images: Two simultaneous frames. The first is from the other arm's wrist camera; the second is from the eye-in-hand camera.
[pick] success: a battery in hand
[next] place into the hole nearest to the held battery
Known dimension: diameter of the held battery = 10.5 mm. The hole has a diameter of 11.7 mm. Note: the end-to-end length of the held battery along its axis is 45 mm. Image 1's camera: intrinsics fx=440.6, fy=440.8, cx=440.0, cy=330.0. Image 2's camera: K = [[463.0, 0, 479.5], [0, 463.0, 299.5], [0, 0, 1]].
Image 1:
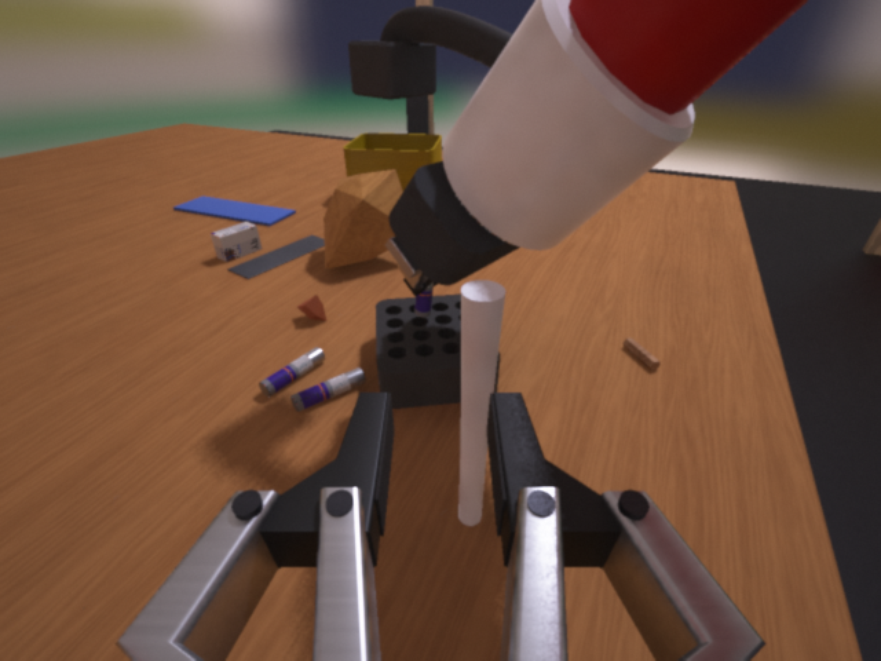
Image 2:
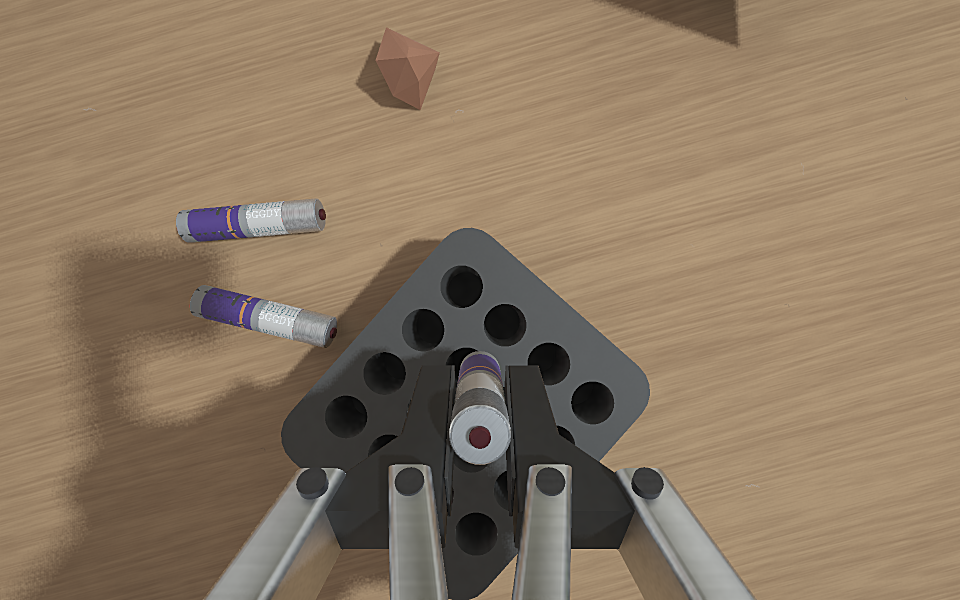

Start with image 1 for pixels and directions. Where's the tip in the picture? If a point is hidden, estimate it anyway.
(422, 312)
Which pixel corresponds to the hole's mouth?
(419, 321)
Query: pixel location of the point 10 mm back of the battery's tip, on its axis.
(423, 300)
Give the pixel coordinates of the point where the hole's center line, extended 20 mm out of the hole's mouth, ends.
(418, 294)
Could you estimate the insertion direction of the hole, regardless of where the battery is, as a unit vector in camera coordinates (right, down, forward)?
[0.00, 0.82, 0.57]
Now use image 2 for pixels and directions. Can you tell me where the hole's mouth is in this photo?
(466, 368)
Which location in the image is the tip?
(480, 370)
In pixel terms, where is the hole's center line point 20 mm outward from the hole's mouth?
(462, 380)
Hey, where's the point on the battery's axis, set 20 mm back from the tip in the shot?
(480, 393)
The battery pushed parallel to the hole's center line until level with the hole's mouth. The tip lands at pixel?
(480, 368)
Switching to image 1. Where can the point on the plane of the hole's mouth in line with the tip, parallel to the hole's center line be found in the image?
(423, 318)
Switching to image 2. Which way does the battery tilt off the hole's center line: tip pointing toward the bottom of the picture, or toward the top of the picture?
up
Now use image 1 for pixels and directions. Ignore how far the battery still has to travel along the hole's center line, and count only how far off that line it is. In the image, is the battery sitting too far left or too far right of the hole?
Right
